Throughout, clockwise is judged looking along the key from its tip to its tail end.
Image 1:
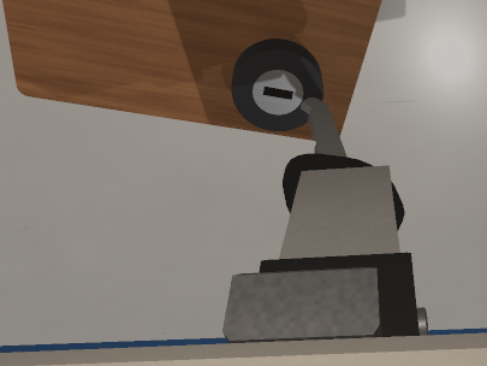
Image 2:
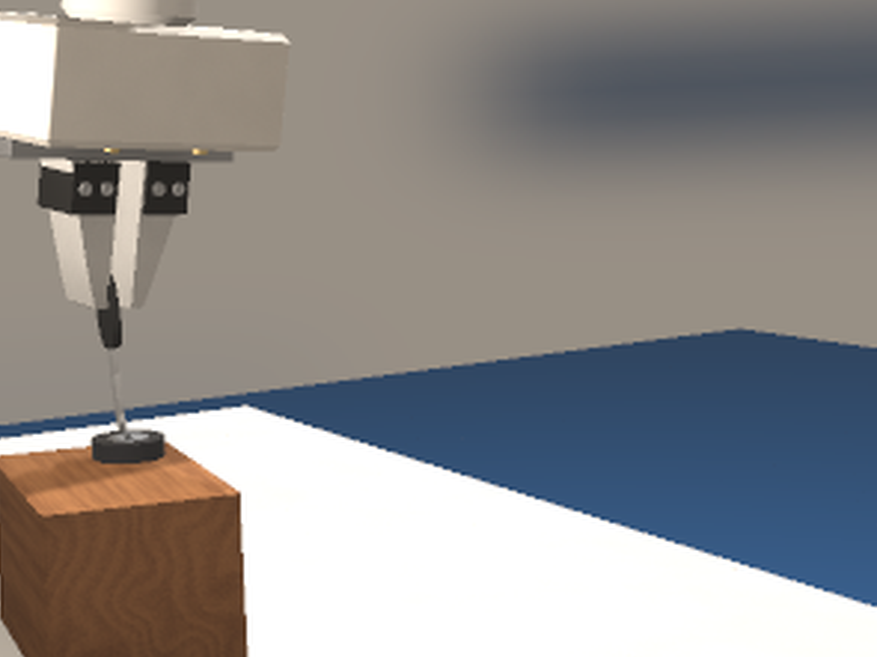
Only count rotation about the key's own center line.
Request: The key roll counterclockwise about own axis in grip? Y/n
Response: yes
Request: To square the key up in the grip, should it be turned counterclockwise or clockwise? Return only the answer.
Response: clockwise
